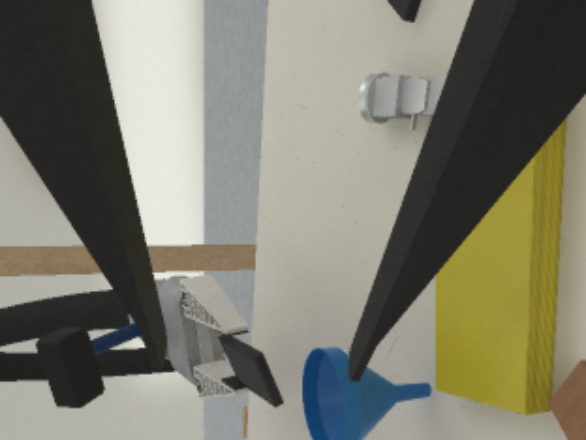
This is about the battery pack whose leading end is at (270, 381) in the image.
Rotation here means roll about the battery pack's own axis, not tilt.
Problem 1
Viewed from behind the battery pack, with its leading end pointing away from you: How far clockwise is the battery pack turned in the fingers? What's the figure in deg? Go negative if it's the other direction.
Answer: 16.9
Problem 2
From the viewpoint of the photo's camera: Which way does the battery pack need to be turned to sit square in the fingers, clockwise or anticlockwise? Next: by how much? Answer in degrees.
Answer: 16.9° clockwise
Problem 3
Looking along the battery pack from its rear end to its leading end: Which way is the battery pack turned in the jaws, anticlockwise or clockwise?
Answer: clockwise
